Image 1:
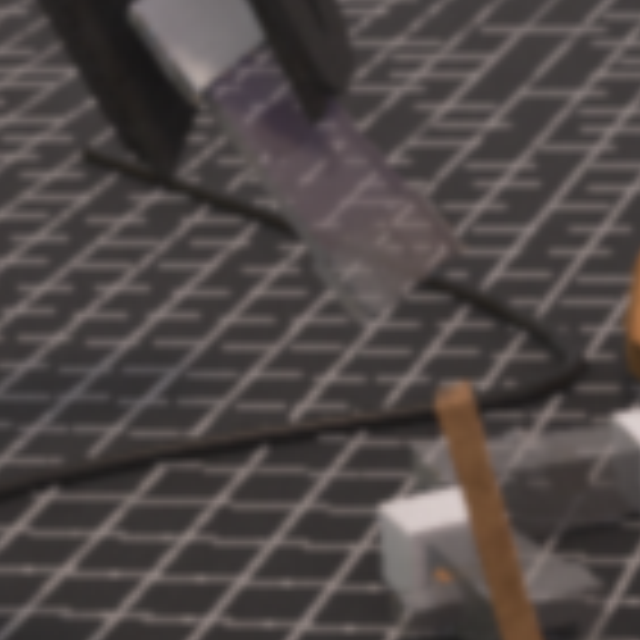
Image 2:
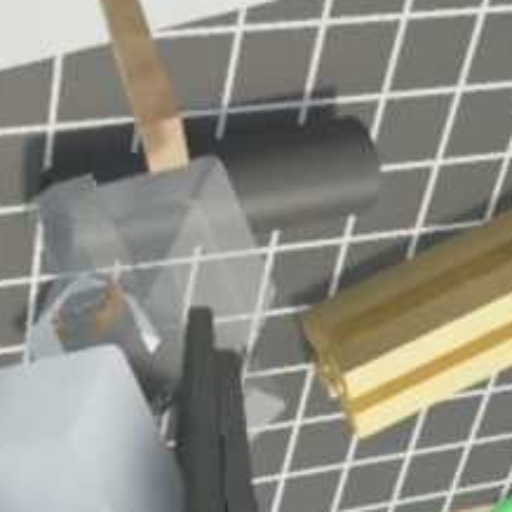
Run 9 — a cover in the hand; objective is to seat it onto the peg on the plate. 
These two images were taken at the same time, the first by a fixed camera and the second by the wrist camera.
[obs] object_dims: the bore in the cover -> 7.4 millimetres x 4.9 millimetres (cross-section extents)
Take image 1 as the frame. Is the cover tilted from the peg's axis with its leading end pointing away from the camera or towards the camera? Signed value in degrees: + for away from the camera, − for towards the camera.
-16

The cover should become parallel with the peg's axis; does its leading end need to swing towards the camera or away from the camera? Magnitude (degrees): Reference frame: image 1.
16 deg away

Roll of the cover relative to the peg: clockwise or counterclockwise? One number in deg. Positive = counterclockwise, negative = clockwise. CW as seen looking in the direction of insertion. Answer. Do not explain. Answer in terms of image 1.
15

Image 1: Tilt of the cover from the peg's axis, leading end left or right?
Right

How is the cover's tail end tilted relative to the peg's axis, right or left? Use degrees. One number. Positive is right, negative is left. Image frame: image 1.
-22

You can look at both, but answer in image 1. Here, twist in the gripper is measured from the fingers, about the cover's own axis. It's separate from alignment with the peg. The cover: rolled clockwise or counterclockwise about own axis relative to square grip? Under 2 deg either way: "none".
Counterclockwise
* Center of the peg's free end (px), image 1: (452, 394)
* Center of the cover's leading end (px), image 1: (412, 286)
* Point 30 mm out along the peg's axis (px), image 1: (392, 183)
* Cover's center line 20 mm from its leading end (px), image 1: (316, 165)
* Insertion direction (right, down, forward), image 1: [0.25, 0.92, 0.32]
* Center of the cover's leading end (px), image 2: (184, 240)
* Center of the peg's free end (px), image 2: (165, 145)
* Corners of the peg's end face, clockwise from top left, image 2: (141, 126), (180, 117), (188, 164), (151, 173)
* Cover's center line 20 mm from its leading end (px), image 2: (135, 338)
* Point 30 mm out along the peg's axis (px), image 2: (220, 317)
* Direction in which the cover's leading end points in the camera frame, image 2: [0.31, -0.54, 0.79]
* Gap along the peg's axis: 16.1 mm
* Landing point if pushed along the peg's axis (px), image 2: (157, 153)
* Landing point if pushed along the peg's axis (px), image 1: (444, 399)

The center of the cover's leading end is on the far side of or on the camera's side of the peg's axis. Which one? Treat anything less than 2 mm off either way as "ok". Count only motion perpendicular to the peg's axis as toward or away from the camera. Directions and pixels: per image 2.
ok
